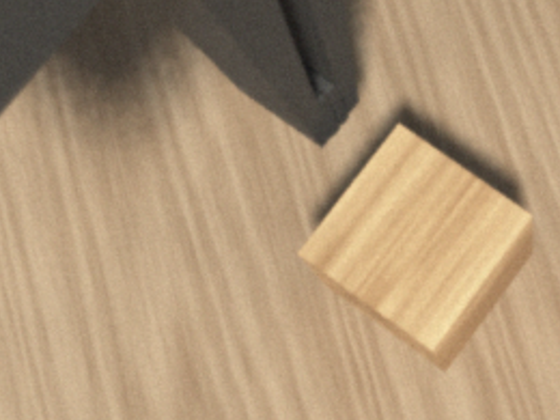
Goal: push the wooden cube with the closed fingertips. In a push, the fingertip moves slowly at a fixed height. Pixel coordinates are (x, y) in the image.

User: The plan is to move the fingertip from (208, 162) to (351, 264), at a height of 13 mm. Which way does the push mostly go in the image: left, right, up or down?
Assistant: right

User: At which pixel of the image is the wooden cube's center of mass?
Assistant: (423, 253)

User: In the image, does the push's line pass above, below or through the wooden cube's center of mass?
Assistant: Below it

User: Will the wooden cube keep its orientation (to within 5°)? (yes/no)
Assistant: no
